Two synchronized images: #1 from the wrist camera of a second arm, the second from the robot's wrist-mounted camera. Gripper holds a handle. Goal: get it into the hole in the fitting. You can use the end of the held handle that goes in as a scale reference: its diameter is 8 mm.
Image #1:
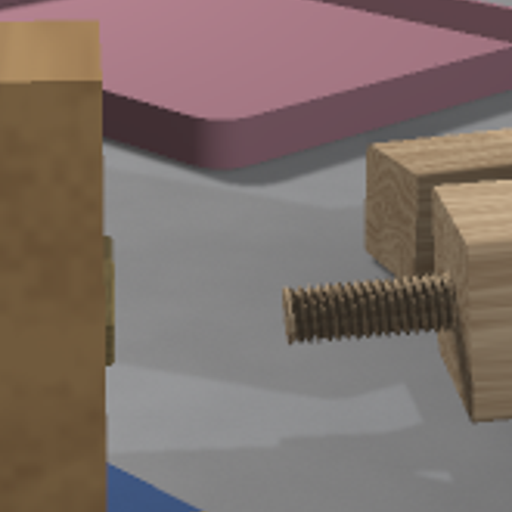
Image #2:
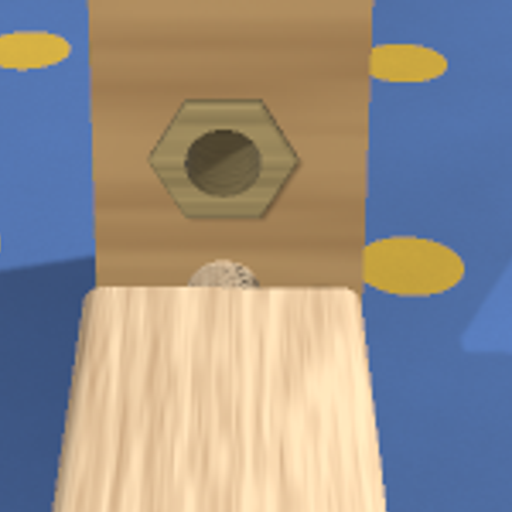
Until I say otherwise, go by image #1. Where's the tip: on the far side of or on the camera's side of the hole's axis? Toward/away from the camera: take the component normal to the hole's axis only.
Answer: far side
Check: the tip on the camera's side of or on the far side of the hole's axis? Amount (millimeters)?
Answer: 1.0 mm to the far side
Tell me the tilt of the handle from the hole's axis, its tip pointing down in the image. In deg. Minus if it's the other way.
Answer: +4
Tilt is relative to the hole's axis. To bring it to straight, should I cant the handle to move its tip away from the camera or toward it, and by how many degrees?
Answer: Tip toward the camera, 2°
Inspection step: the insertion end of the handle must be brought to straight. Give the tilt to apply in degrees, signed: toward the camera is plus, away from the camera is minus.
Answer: 2°
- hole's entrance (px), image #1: (113, 300)
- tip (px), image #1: (285, 316)
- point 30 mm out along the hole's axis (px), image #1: (344, 295)
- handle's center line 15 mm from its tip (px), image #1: (400, 306)
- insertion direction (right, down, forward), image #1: [-1.00, 0.02, -0.04]
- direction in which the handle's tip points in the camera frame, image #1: [-1.00, 0.09, 0.00]
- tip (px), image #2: (223, 294)
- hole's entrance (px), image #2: (223, 163)
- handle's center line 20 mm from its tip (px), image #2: (222, 399)
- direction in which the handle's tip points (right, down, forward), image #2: [0.01, -0.31, 0.95]
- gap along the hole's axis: 22.4 mm
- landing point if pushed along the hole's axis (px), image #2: (222, 184)
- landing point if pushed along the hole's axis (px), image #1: (114, 319)
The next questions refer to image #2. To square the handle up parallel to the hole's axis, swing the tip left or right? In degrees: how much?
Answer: 0 deg
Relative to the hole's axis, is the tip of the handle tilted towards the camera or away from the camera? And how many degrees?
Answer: 5 deg away
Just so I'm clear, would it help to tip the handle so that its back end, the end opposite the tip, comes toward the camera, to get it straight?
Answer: No
